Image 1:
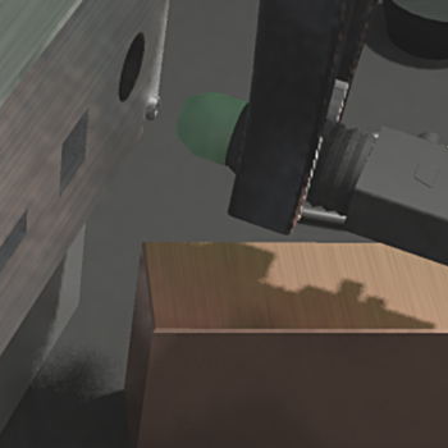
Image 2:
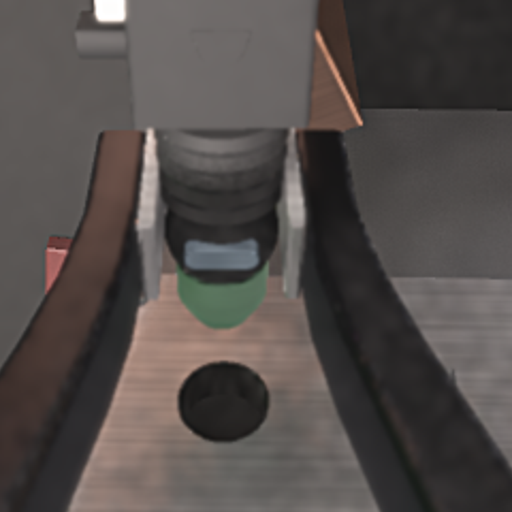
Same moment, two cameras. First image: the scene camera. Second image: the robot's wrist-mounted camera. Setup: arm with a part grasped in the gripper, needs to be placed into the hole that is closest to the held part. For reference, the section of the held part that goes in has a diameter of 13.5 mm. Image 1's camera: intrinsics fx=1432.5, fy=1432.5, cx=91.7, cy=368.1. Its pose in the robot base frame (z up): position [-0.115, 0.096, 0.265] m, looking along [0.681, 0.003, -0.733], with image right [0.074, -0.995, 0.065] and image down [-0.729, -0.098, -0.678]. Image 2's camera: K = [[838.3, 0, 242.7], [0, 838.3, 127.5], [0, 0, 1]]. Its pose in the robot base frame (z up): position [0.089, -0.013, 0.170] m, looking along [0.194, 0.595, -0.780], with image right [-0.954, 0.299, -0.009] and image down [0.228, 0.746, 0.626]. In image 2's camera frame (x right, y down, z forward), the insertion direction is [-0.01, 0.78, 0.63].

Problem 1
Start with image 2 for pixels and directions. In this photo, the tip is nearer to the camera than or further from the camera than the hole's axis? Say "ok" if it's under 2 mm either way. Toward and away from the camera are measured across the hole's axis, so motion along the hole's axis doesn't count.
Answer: Further
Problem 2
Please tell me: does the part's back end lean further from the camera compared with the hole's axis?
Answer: Yes
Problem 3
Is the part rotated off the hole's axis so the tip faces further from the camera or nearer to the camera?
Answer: Nearer
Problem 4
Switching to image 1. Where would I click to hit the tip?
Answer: (182, 116)
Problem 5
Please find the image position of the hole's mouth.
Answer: (131, 67)
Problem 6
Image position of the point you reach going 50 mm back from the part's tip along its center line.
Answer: (418, 196)
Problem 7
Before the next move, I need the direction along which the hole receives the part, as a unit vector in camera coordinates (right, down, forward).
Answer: [-0.92, -0.32, 0.21]
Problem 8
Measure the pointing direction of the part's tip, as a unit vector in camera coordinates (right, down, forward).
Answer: [-0.92, -0.35, 0.18]
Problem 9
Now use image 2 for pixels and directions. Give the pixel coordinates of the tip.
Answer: (222, 307)
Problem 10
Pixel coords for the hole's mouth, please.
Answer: (223, 400)
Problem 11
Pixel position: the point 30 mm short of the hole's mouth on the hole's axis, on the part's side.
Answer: (222, 269)
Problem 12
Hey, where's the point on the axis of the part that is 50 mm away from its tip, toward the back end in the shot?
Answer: (220, 20)
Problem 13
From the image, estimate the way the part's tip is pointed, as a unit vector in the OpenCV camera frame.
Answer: [-0.01, 0.81, 0.59]
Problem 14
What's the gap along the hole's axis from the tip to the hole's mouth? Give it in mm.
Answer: 12 mm
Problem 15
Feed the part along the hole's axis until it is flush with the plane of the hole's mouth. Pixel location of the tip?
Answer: (222, 354)
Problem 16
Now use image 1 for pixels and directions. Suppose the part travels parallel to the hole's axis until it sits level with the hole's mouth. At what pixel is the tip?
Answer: (129, 100)
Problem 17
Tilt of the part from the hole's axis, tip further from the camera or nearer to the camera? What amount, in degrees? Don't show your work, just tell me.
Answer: Nearer, 1°
